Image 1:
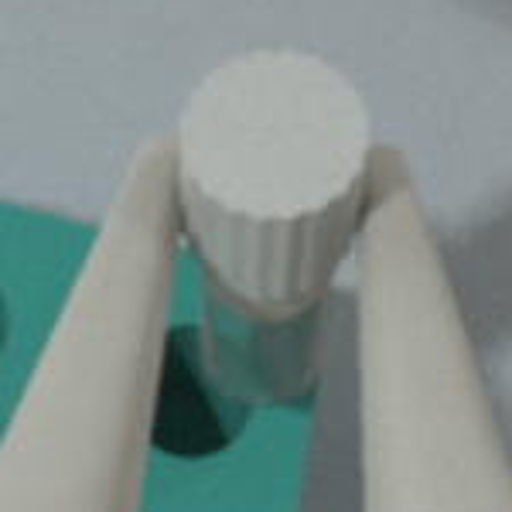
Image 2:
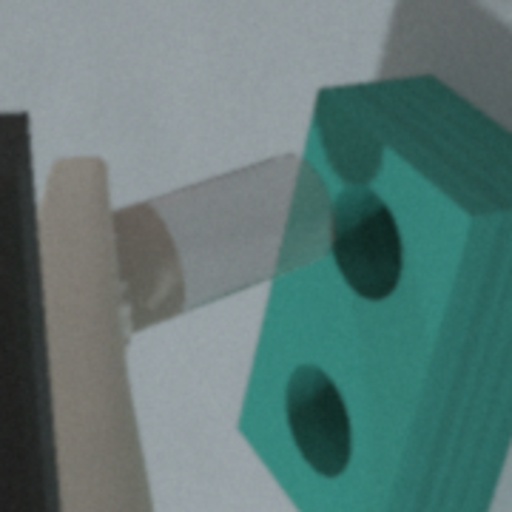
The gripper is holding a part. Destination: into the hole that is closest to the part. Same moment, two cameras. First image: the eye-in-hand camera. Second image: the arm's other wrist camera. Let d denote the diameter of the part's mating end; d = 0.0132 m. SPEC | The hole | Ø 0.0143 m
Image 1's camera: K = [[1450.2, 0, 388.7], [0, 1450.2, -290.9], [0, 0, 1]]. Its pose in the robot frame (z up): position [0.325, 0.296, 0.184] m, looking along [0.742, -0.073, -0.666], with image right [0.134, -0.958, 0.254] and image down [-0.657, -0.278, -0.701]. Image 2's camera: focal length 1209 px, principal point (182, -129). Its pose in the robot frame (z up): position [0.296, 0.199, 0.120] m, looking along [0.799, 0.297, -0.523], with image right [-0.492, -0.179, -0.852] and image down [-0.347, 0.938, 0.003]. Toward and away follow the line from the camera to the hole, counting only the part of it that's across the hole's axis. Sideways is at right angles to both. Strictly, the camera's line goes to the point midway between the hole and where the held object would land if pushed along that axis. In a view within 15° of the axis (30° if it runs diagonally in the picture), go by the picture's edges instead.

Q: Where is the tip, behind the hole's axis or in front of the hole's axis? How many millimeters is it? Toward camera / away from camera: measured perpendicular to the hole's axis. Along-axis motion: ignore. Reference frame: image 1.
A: Behind, 3.4 mm
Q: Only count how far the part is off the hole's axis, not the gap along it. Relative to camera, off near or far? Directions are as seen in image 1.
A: Far
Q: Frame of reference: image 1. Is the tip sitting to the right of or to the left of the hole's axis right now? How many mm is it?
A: Right, 5.1 mm
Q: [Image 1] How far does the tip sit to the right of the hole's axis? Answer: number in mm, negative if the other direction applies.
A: 5.1
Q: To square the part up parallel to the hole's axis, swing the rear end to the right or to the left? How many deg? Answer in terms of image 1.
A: Right, 10 deg
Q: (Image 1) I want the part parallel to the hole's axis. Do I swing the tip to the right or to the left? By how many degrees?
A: Left, 10 deg
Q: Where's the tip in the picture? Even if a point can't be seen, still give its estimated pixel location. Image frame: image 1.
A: (262, 348)
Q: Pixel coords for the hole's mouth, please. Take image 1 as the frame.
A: (191, 389)
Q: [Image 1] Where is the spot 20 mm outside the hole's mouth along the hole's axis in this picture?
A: (224, 311)
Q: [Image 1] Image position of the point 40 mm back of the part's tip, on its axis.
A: (273, 152)
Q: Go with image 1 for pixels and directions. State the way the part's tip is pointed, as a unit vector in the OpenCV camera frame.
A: [-0.08, 0.73, 0.68]
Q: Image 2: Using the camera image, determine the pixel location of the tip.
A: (307, 203)
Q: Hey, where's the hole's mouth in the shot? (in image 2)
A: (364, 242)
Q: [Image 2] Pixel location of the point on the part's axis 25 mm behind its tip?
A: (126, 269)
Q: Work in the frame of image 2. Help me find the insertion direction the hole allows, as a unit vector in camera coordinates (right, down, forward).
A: [0.85, 0.00, 0.52]
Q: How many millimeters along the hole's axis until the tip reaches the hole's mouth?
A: 9.0 mm
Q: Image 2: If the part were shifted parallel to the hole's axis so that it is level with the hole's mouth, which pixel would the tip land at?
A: (363, 193)
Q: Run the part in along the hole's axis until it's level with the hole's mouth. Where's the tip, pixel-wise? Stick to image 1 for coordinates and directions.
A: (246, 381)
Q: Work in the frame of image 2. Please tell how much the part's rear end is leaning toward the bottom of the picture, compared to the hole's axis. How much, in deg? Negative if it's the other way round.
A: 8
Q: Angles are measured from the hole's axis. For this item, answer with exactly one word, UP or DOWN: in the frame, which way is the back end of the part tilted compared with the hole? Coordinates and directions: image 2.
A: DOWN
